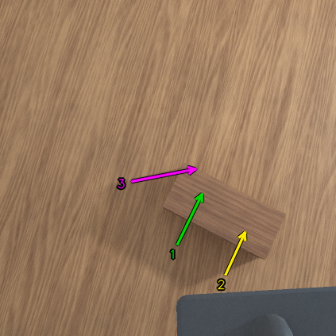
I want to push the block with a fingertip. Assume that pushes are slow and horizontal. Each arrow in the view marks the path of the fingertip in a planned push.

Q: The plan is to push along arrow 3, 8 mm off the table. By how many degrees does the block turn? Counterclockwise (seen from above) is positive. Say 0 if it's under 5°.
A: -18
